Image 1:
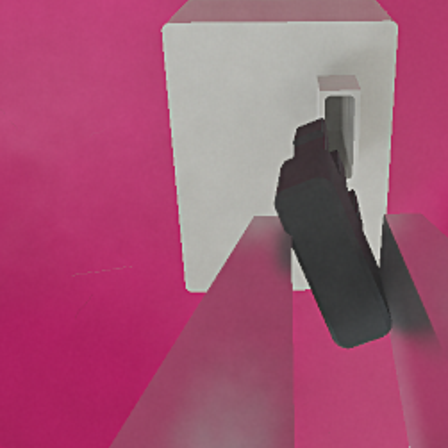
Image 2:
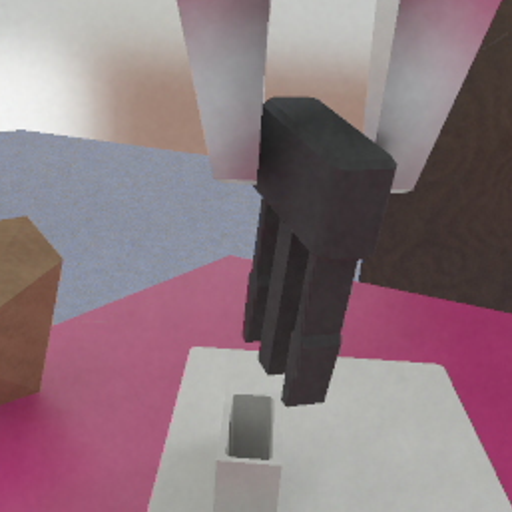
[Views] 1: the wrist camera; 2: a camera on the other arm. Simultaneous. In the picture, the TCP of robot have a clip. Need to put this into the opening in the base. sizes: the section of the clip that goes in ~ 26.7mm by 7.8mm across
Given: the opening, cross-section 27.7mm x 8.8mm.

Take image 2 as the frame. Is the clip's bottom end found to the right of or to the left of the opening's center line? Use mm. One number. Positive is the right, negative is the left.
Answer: 5
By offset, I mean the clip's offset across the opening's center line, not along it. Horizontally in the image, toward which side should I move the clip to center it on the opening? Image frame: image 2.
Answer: The left.
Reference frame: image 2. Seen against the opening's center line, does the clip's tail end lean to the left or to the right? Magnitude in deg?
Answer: 3.8° right
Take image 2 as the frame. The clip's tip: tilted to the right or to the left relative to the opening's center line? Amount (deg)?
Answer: 3.8° left
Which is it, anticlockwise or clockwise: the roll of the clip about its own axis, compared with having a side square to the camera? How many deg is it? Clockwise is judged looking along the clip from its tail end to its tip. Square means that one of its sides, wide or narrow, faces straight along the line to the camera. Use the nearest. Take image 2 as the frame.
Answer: 27.6° anticlockwise
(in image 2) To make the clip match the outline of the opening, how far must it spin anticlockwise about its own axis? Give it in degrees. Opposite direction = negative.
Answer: -22.8
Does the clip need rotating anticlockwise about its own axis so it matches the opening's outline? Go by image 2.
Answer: no
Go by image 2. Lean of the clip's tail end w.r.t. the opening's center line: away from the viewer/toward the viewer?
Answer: toward
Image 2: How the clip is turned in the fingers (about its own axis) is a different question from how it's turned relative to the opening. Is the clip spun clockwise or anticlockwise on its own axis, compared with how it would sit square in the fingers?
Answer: anticlockwise
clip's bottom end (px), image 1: [326, 162]
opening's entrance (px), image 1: [339, 138]
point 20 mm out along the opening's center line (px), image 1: [347, 179]
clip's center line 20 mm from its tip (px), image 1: [329, 198]
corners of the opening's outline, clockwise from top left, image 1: [324, 95], [355, 95], [352, 179], [323, 179]
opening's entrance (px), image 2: [251, 424]
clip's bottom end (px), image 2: [281, 367]
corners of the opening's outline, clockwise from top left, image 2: [232, 393], [273, 396], [273, 460], [225, 456]
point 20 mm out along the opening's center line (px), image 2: [259, 329]
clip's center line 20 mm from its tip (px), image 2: [298, 272]
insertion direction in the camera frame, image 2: [-0.04, 0.87, 0.49]
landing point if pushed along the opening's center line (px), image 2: [274, 426]
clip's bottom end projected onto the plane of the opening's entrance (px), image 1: [323, 138]
